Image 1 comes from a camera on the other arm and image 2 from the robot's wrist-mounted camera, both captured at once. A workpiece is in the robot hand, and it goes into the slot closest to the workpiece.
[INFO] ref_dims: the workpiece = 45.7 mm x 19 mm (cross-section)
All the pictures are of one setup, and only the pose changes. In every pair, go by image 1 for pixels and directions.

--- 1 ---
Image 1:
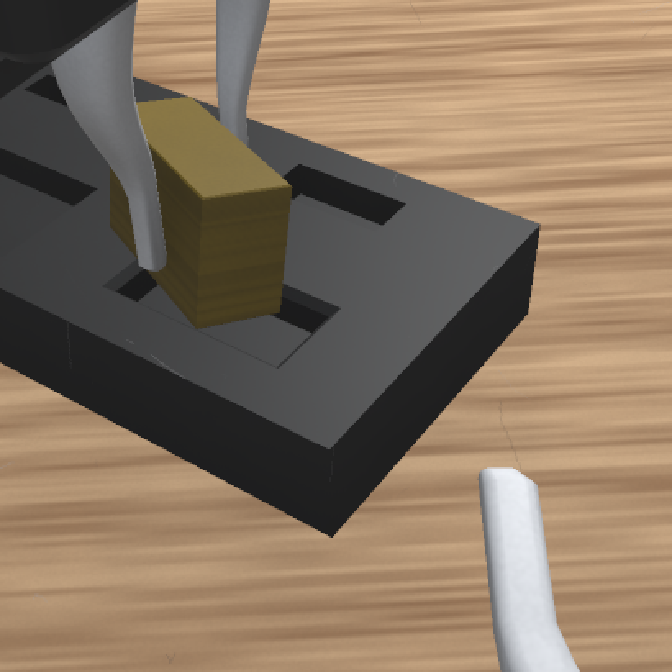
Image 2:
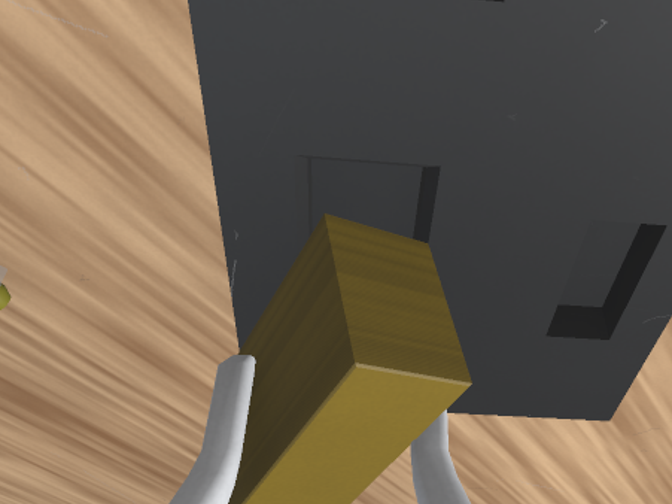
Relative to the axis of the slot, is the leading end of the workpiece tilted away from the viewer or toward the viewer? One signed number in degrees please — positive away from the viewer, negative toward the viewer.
-8.2
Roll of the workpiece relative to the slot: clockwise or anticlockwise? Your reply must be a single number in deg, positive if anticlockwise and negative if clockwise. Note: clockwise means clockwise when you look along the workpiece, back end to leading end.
-25.7
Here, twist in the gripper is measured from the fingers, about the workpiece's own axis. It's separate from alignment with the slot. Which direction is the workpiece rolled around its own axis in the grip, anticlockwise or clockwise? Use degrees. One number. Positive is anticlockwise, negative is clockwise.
-31.4
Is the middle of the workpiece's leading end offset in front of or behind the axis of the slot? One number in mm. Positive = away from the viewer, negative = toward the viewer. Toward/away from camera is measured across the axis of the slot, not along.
-5.2
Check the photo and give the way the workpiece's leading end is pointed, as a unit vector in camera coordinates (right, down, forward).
[-0.10, 0.78, 0.61]

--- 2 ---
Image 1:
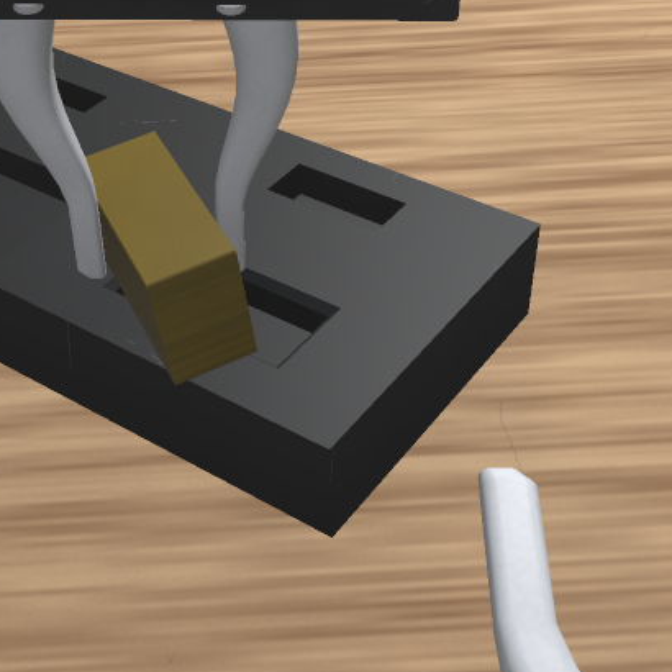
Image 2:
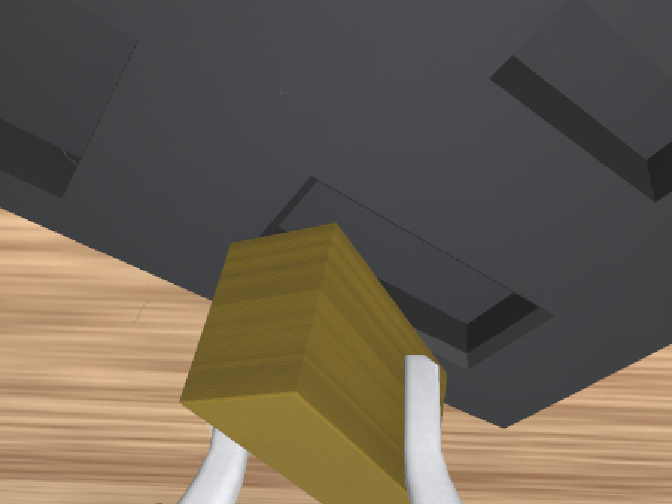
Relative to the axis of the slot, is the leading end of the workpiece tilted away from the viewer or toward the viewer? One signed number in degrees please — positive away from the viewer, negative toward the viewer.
3.5
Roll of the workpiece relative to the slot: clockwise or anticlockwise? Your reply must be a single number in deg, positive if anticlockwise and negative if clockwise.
-29.6
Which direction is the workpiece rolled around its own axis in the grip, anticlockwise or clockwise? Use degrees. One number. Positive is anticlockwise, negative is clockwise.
23.6
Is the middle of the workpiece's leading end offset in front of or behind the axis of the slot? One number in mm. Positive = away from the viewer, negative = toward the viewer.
-3.7
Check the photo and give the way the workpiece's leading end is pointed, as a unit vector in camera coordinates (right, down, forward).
[0.11, 0.62, 0.78]

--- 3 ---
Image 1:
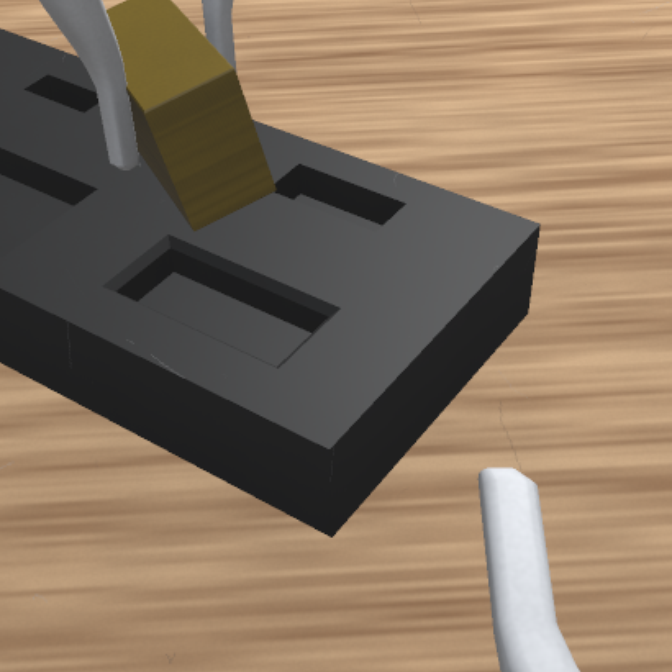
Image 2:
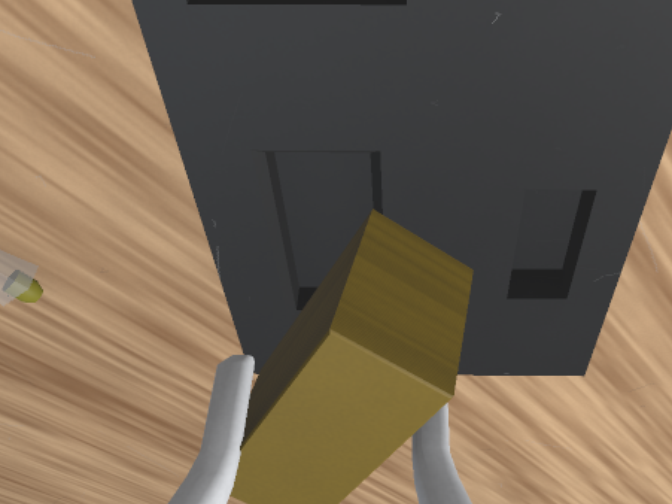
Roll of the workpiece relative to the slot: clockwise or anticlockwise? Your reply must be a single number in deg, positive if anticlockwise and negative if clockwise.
-30.4
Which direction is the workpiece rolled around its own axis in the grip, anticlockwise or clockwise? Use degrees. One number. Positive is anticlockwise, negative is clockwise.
-31.2
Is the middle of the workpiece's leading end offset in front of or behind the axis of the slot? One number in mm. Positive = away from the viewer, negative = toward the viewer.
12.2
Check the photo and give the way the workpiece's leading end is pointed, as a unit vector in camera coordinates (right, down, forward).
[0.25, 0.64, 0.73]

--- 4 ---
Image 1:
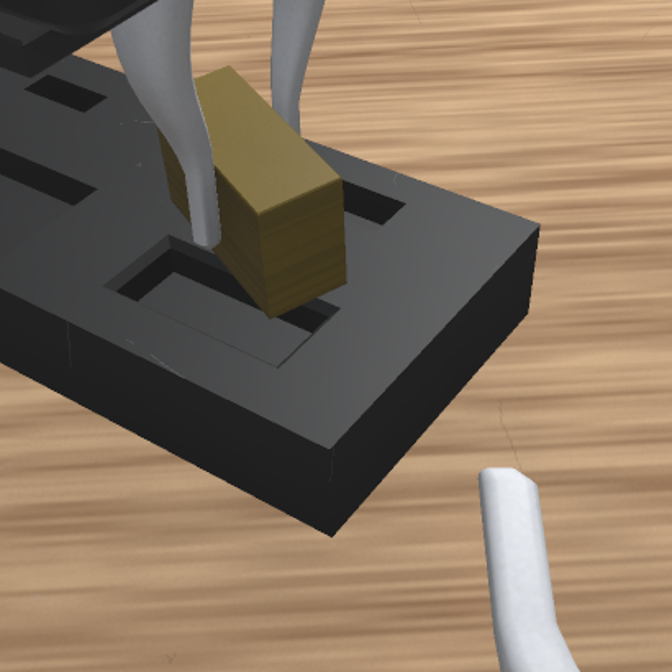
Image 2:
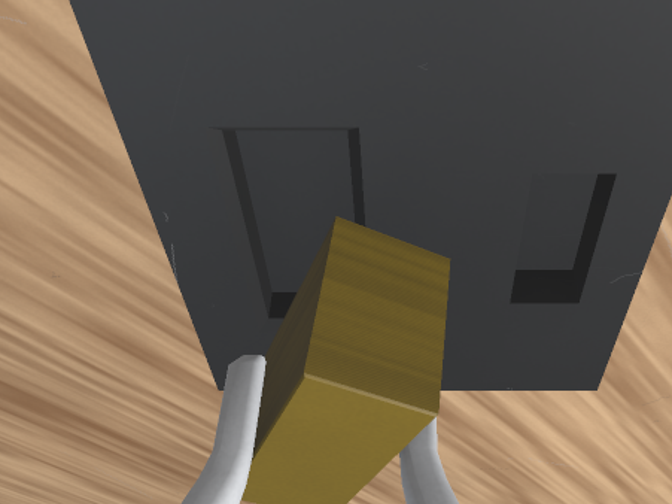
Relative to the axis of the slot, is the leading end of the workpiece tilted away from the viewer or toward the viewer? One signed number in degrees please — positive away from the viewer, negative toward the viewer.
5.1
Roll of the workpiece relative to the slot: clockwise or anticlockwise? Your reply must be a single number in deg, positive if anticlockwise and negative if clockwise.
-24.0
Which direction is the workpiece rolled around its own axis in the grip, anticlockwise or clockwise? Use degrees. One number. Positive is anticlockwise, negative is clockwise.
-23.9
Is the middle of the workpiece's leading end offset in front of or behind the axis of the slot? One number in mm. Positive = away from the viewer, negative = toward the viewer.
2.8
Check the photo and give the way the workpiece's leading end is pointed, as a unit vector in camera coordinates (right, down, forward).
[0.05, 0.61, 0.79]

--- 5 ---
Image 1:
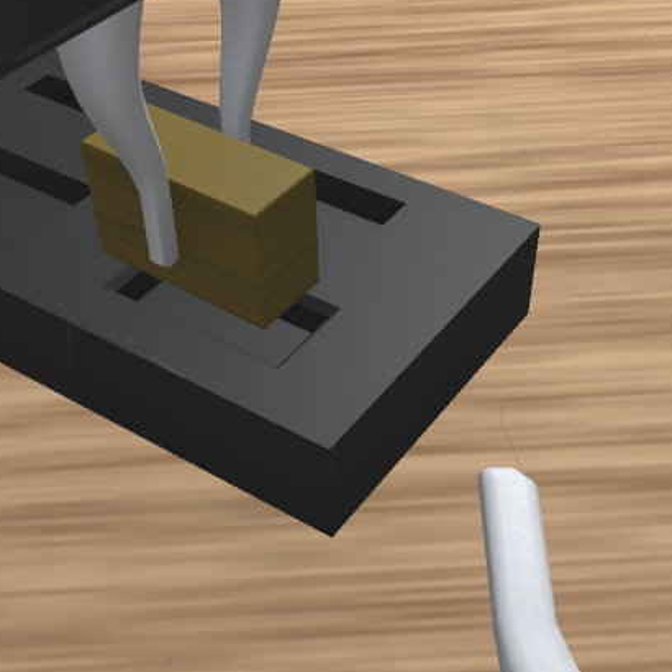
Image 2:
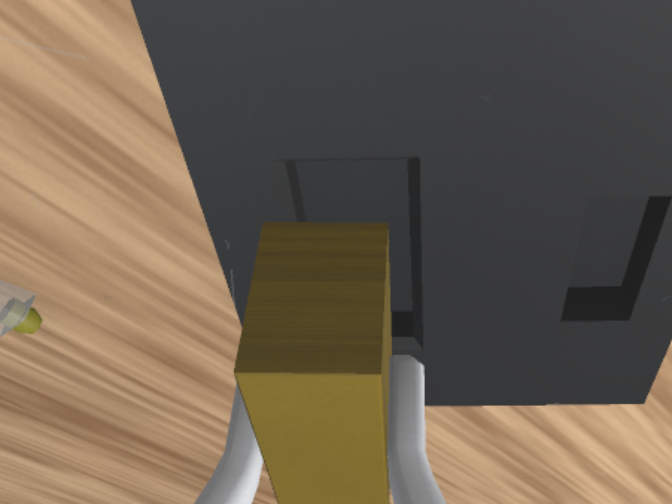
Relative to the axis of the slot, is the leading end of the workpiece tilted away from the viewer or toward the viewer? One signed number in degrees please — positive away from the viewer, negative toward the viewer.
0.4
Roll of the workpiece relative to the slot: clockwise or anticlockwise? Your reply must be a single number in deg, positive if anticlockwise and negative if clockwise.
-1.6
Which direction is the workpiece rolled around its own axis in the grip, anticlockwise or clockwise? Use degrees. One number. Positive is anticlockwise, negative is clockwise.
0.0
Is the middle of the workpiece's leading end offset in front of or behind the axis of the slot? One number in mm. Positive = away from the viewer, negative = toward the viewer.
-2.9
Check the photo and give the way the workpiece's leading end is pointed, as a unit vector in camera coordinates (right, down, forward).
[0.03, 0.67, 0.74]
